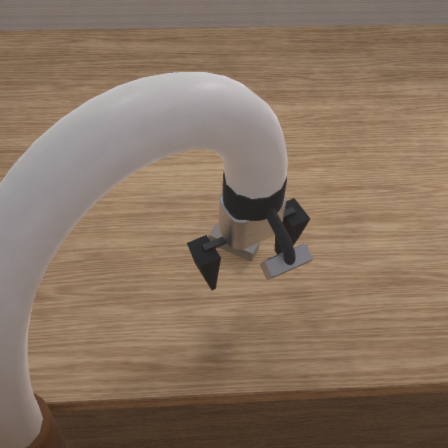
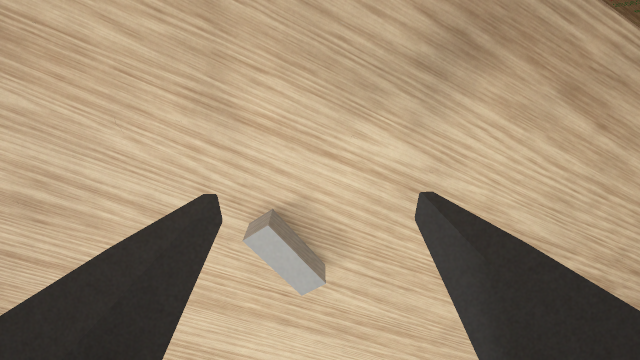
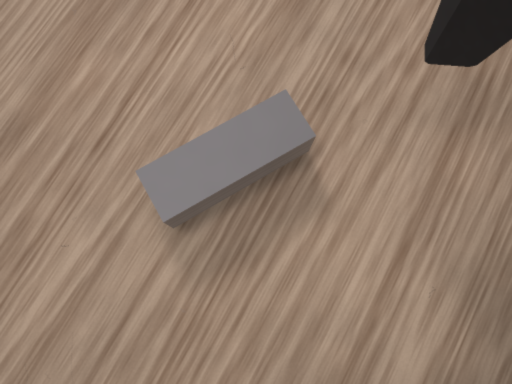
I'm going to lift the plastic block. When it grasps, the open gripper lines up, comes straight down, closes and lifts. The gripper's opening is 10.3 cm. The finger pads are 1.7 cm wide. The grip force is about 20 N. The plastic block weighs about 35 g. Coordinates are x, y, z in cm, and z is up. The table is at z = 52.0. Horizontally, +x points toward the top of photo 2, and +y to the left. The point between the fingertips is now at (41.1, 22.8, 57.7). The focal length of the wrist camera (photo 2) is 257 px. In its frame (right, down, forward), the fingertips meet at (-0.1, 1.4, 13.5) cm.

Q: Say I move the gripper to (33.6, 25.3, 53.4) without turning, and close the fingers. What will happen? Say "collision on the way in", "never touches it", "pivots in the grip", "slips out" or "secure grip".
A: secure grip

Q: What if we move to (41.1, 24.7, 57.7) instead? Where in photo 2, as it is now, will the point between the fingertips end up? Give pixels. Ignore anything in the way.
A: (282, 206)

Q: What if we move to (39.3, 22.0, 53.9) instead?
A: (330, 197)

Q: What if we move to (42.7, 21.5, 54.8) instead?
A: (338, 156)

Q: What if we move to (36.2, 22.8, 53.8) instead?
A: (318, 233)
